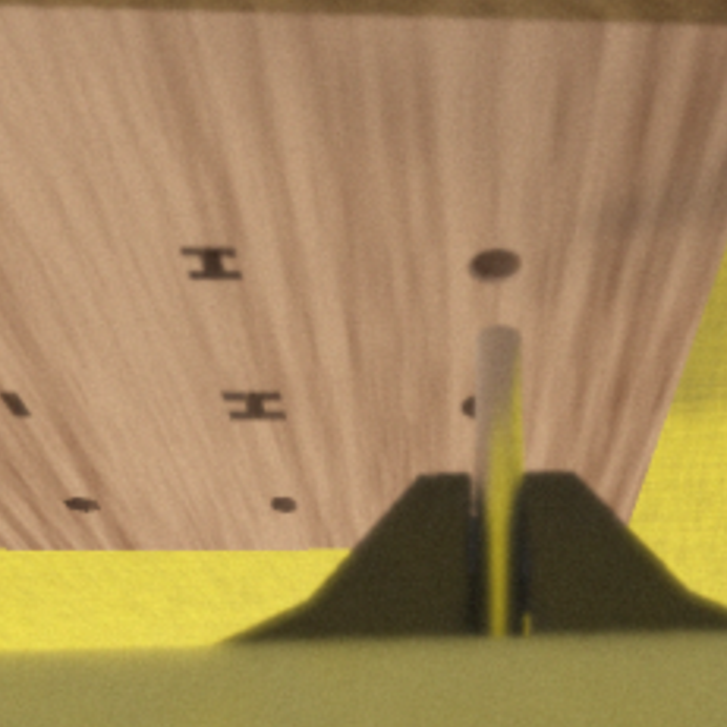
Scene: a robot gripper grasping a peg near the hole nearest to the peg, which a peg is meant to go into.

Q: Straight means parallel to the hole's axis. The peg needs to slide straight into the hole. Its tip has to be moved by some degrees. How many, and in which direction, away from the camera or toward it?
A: 6 degrees, toward the camera.
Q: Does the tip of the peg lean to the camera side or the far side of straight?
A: It leans to the far side, by 6°.
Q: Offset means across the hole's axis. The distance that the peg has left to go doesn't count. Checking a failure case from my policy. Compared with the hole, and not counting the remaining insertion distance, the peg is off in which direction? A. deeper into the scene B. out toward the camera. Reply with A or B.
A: B
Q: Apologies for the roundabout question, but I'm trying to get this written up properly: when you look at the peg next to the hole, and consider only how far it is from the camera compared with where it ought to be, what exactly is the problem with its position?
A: It's too close to the camera
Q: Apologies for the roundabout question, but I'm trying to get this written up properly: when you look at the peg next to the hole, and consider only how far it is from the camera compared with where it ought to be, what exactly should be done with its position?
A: Move it farther from the camera
